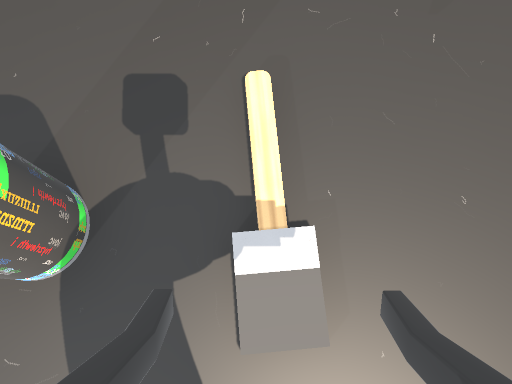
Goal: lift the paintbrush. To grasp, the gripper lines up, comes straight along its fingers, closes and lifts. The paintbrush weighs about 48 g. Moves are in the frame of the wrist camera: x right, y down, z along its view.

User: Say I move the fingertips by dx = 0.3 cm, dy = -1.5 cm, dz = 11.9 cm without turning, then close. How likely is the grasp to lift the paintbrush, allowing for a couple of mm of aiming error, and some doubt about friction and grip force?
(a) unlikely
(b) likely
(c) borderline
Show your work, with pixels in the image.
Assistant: Open fingertips: [218, 224] and [325, 225]
Their height above the table: 1.1 cm
Way in: clear.
The fingers overlap it by 0.5 cm from their tips.
Width at the pads: 5.1 cm
Once gripped, the pads press on it head-on.
Weight: about 48 g
Center of mass: [272, 230]
The pads can hold that.
Answer: b

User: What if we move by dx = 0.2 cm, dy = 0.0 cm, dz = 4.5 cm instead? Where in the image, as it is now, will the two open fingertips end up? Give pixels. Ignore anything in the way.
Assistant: [200, 272] and [352, 273]
